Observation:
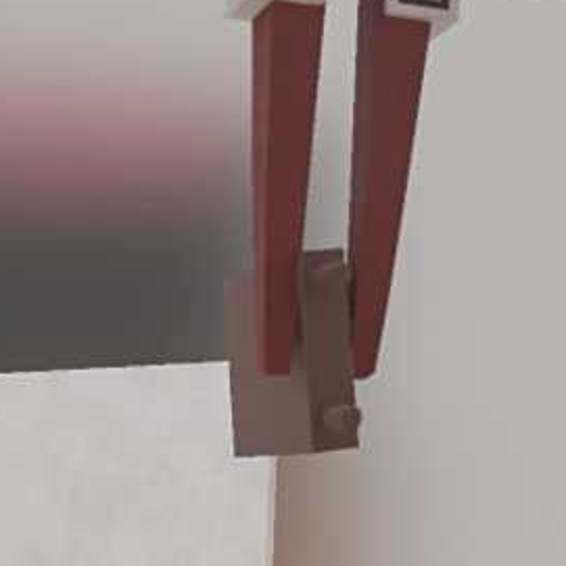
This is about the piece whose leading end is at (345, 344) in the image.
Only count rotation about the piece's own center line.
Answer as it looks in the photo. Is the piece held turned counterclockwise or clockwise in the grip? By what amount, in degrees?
Counterclockwise, 9°

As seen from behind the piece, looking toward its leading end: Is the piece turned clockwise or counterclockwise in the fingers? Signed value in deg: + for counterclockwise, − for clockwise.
-9

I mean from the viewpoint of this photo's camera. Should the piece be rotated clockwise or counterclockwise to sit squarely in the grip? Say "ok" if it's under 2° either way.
Clockwise

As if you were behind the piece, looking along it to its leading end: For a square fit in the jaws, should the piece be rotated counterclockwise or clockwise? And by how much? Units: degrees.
Counterclockwise, 9°
